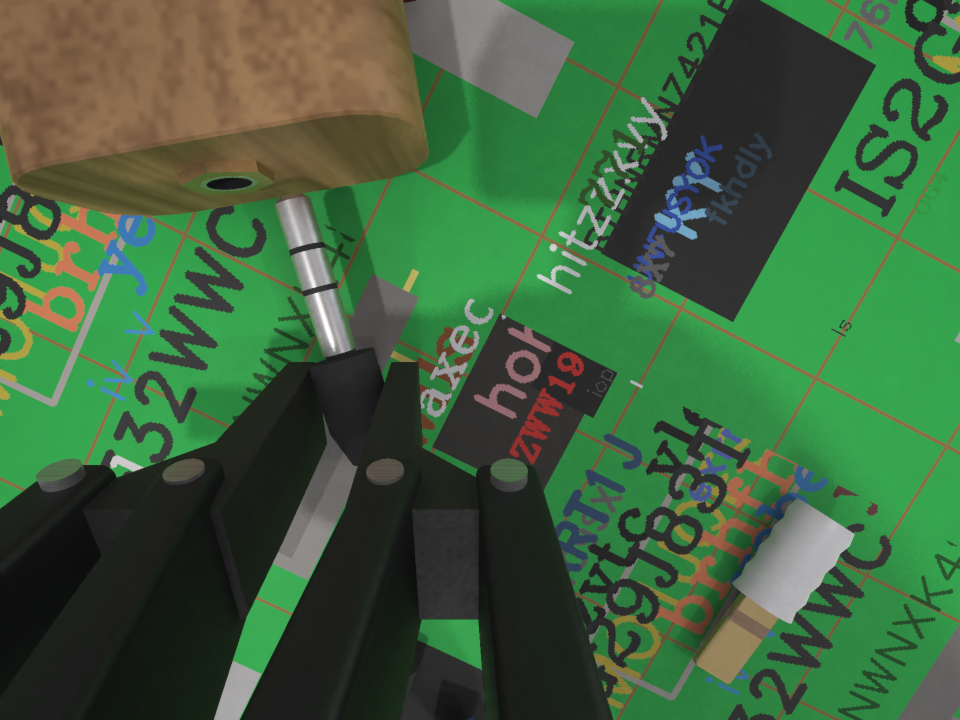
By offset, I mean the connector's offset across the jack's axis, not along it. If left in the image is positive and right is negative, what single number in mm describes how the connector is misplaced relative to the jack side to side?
-9.2 mm
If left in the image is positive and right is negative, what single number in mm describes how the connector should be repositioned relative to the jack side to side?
+9.2 mm
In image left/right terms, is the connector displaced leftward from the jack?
No
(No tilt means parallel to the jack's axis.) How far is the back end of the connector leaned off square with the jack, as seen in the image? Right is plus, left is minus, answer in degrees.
6°
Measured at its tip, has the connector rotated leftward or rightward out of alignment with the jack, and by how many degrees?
Leftward, 6°
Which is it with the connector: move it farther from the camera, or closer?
Move it closer to the camera, 6.1 mm.
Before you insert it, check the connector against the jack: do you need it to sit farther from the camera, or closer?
Closer
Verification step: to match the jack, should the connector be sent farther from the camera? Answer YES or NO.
NO
